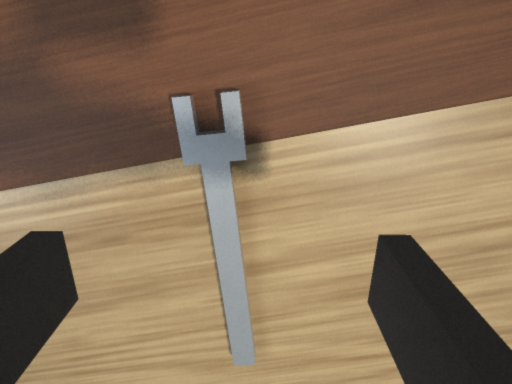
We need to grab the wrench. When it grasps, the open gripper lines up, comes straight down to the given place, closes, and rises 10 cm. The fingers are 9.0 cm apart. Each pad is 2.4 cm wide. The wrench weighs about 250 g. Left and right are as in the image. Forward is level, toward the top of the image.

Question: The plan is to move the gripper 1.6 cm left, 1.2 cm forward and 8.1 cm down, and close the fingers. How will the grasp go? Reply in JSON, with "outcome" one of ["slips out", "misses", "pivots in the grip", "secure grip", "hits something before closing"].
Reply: {"outcome": "misses"}

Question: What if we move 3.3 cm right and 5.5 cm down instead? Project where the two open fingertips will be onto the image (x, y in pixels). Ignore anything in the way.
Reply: (208, 195) and (404, 197)

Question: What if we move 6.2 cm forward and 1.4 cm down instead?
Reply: (54, 40) and (383, 43)

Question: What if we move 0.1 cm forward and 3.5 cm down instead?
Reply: (118, 211) and (343, 213)

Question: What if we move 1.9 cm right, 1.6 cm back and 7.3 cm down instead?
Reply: (187, 209) and (358, 211)
